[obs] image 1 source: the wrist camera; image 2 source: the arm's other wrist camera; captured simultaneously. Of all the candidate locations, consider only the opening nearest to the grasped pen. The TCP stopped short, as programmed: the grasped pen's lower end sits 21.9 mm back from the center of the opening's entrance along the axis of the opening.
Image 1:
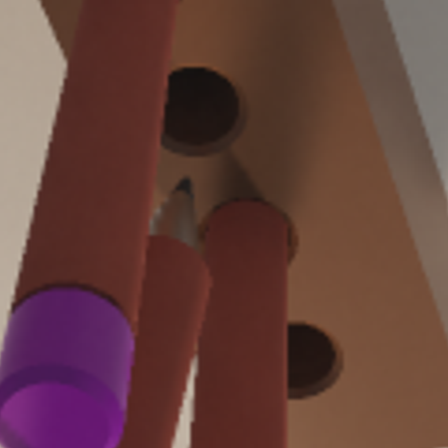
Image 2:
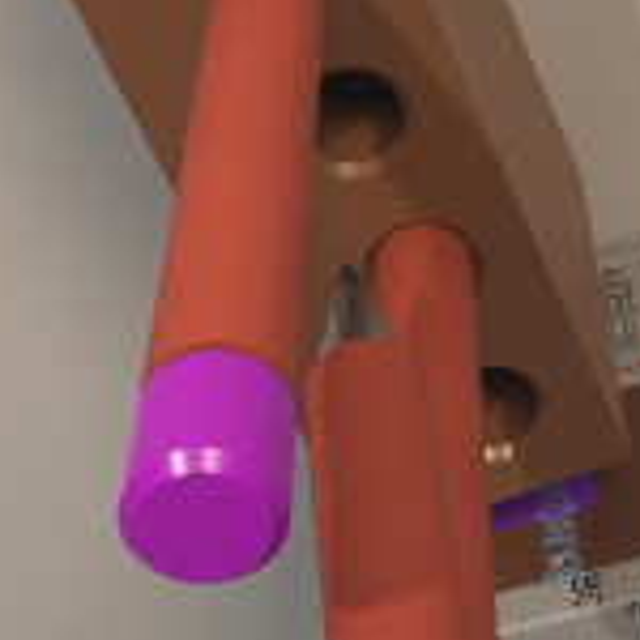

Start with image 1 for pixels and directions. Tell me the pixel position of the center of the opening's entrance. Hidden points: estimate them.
(194, 110)
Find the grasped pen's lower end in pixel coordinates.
(186, 180)
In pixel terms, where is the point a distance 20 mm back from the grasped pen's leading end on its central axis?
(157, 283)
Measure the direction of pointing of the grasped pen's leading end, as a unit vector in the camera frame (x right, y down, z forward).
[0.14, -0.55, 0.82]
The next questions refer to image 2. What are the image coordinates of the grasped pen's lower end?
(347, 267)
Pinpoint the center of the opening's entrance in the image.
(351, 122)
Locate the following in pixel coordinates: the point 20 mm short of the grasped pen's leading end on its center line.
(365, 396)
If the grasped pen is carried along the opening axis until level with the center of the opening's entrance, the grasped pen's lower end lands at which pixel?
(351, 150)
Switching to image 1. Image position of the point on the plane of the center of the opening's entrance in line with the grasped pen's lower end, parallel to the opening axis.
(195, 86)
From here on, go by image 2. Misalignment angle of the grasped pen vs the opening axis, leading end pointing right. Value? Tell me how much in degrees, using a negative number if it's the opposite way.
-5
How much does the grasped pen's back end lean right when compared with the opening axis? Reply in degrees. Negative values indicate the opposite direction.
5
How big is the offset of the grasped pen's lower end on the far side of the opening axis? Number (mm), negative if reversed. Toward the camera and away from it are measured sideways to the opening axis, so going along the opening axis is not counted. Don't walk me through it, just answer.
3
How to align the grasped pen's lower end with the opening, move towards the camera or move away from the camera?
towards
